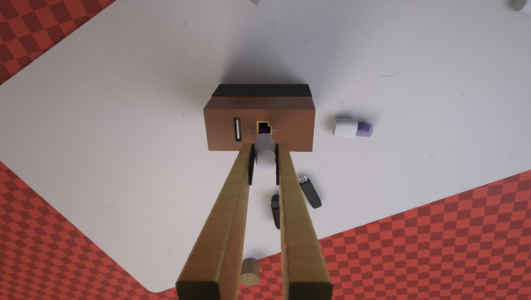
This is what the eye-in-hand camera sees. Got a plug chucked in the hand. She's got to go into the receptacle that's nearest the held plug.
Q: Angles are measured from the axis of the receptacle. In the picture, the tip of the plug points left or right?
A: left
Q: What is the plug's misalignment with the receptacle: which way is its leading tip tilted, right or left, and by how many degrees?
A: Left, 7 degrees
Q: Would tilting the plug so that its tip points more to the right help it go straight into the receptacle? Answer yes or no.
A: yes
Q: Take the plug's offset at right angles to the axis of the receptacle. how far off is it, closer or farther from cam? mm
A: farther, 1.3 mm
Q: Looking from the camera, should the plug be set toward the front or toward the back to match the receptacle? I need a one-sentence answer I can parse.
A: It should be set toward the front.
